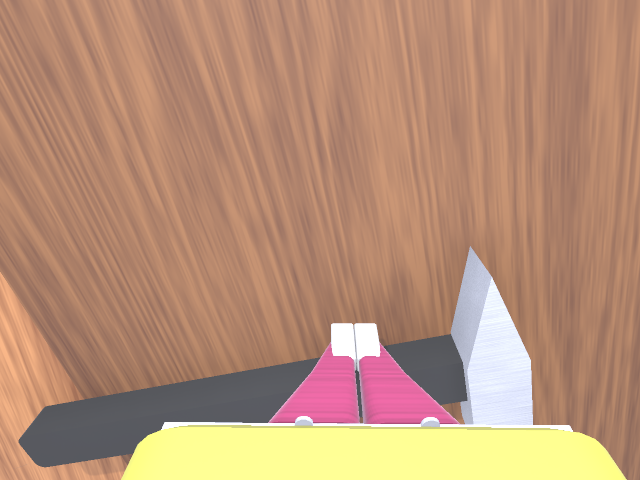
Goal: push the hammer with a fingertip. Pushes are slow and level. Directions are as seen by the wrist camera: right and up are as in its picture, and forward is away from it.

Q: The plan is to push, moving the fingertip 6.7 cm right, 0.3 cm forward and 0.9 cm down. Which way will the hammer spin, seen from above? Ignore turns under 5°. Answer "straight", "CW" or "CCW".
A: CW
